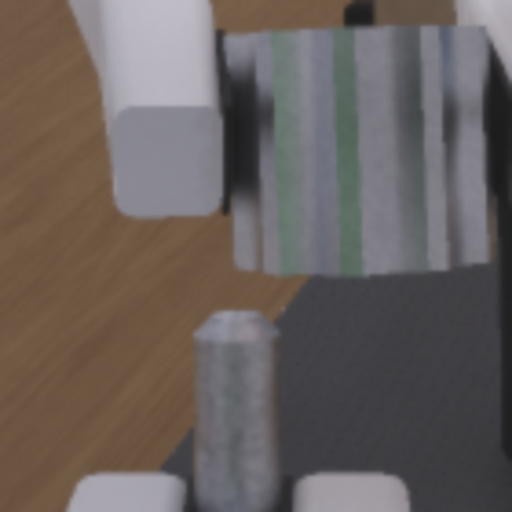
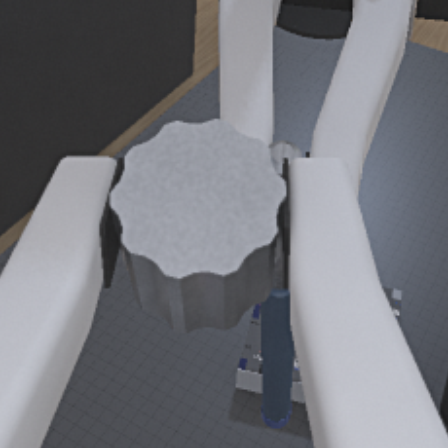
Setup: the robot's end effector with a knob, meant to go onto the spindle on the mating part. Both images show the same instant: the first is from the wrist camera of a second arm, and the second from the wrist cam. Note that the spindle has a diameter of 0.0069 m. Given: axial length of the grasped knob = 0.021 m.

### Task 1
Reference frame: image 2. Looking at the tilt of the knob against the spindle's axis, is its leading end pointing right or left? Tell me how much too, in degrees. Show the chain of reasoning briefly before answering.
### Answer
Leading end at (202, 255)
20 mm back along its center line: (199, 196)
If it were straight, that would be at (195, 190)
The difference has a component of 4.1 px right
At about 7.09 px/mm, that's 4.1 / 7.09 = 0.6 mm
Its tail end leans asin(0.6 / 20) = 2° that way, so its leading end points left
Answer: 2° left

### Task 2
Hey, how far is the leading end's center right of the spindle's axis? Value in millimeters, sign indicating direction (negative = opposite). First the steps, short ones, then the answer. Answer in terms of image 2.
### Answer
Leading end at (202, 255), spindle at (282, 152)
Gap along the axis ≈ 1.2 mm
Pushed straight on, it lands at (203, 258)
Its miss has a component of 83.3 px left
Scale that way ≈ 5.96 px/mm
Offset = 83.3 / 5.96 = 14.0 mm
Answer: -14.0

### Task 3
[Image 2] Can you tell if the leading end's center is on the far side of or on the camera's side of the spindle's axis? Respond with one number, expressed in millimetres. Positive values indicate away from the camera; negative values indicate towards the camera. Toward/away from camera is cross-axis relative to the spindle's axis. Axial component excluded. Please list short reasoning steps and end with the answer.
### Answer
Image 2: leading end at (202, 255), spindle at (282, 152)
Image 1: leading end at (365, 259), spindle at (237, 315)
Let g be the gap along the axis, d the offset away from image 2's camera, and s the offset to the right in image 2
s ≈ -14.0 mm
In image 2 it looks -16.3 mm out along the axis: 0.53 g + 0.84 d + 0.07 s = -16.3
In image 1 it looks 4.9 mm out along the axis: 0.98 g - 0.18 d - 0.02 s = 4.9
Solving: g = 1.2 mm, d = -19.0 mm
Answer: -19.0

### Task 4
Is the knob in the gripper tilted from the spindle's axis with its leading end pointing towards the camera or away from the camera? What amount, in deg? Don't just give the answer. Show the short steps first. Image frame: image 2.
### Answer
Leading end at (202, 255)
20 mm back along its center line: (199, 196)
If it were straight, that would be at (195, 190)
The difference has a component of 5.9 px towards the camera
At about 6.34 px/mm, that's 5.9 / 6.34 = 0.9 mm
Its tail end leans asin(0.9 / 20) = 3° that way, so its leading end points away from the camera
Answer: 3° away
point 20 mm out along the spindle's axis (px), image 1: (236, 62)
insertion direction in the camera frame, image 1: [0.00, 1.00, 0.05]
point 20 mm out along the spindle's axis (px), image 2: (284, 84)
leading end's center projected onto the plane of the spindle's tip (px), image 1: (365, 272)
